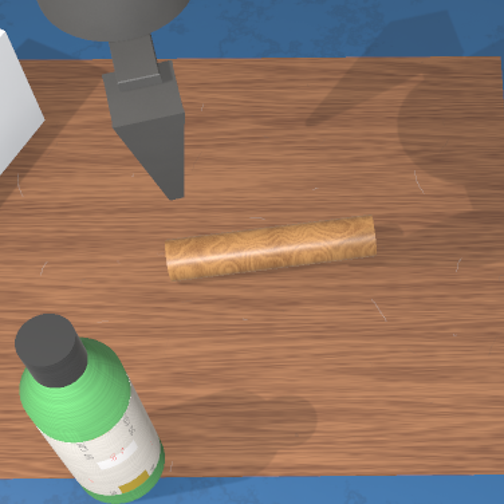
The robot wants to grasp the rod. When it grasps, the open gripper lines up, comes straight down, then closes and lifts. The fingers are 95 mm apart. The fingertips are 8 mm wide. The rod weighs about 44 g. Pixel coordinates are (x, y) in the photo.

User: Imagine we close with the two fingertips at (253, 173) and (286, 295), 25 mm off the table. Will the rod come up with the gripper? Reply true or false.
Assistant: false
